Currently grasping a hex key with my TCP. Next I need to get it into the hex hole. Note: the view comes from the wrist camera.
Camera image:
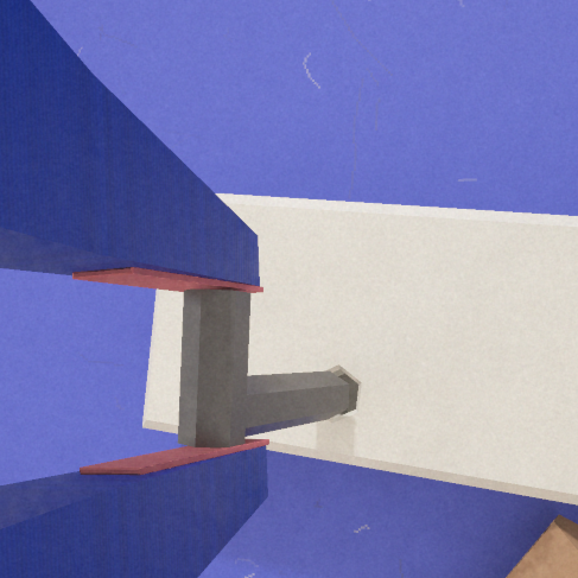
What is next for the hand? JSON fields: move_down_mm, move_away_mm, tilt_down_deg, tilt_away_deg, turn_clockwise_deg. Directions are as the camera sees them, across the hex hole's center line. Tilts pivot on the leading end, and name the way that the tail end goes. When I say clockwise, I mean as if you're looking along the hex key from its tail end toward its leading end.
{"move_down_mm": 0.0, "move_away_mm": 0.2, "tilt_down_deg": 0, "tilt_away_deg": 1, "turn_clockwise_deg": 4}
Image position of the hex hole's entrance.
(335, 394)
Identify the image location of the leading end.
(329, 395)
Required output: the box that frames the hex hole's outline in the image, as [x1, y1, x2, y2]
[314, 370, 357, 417]
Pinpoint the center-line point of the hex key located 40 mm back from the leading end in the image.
(214, 410)
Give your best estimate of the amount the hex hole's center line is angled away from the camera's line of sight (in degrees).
21°
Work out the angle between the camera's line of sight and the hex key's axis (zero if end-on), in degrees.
20°
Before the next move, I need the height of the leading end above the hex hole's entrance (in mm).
3.3 mm
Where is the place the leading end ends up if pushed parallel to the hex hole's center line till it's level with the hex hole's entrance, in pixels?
(336, 394)
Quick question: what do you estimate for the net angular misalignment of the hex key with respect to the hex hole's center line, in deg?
1°
